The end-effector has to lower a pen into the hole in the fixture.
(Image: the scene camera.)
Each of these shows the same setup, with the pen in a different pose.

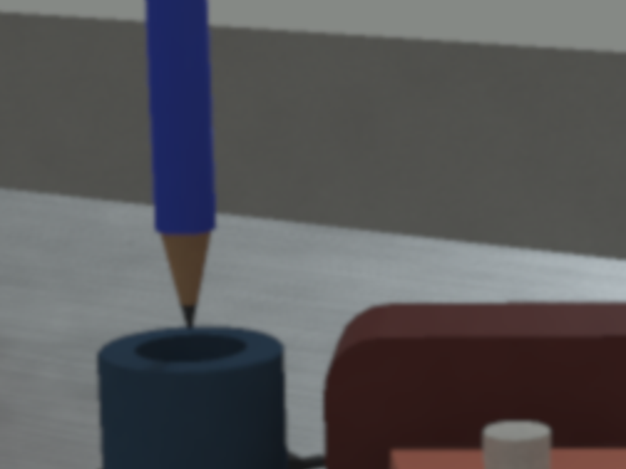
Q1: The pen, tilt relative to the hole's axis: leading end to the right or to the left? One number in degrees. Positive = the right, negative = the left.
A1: 0
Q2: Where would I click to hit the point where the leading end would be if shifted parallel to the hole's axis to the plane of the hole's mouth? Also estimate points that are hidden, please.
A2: (190, 348)

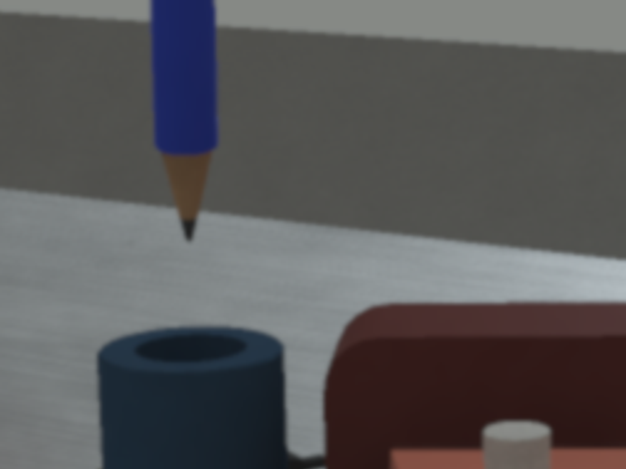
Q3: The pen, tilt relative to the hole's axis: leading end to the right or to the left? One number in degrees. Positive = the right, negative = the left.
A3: -1
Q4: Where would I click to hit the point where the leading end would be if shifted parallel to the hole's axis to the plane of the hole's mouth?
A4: (193, 358)

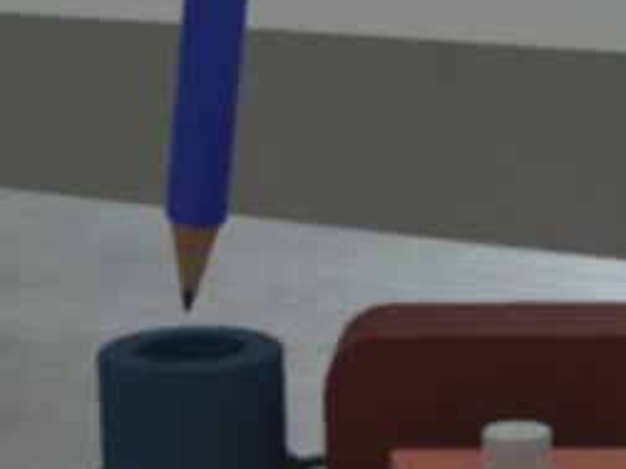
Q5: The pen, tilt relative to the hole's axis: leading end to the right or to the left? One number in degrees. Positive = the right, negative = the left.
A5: -7
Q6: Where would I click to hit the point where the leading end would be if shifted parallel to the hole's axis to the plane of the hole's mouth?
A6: (188, 345)

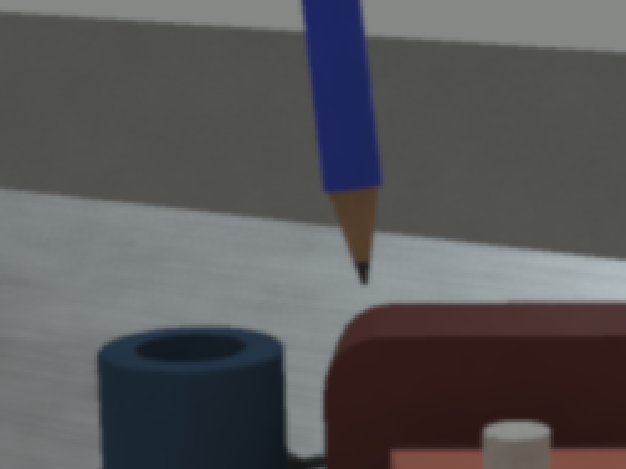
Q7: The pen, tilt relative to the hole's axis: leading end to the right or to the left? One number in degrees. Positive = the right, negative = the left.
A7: 5
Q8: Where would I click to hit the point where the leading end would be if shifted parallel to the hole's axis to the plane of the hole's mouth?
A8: (365, 322)

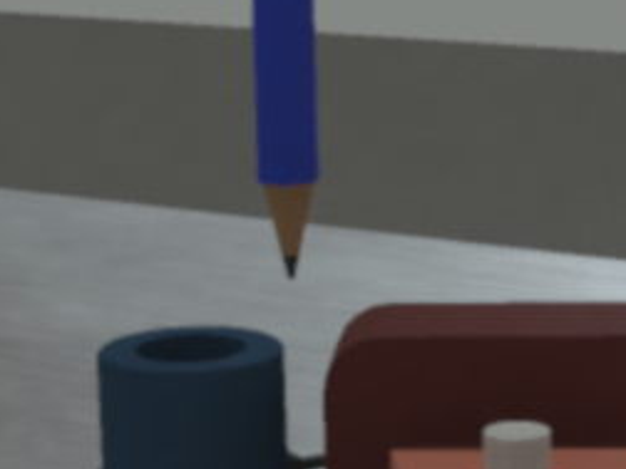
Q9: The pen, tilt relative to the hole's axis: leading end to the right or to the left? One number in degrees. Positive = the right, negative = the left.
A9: 0
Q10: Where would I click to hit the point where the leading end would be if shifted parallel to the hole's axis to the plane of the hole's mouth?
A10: (293, 339)

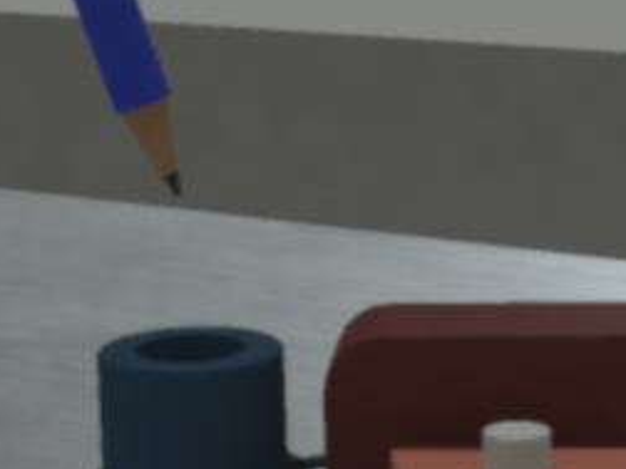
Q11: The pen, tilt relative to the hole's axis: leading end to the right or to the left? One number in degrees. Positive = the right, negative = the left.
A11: 18
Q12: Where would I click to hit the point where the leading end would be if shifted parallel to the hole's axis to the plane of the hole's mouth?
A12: (183, 324)

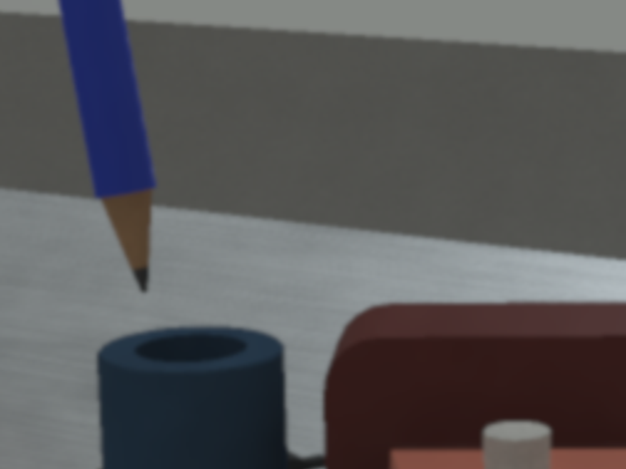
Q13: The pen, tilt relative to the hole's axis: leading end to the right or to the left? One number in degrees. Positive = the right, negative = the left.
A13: 8
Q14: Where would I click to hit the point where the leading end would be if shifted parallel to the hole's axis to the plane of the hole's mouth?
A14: (147, 351)
